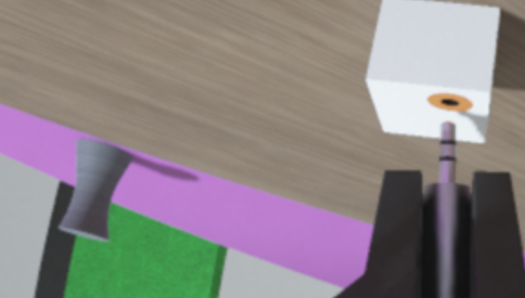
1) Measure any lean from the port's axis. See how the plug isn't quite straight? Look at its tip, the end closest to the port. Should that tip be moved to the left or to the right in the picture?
Right
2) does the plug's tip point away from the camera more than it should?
no
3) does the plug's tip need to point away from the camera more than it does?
yes
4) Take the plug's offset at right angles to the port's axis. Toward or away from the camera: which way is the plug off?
Away from the camera
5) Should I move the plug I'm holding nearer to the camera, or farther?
I should move it nearer.
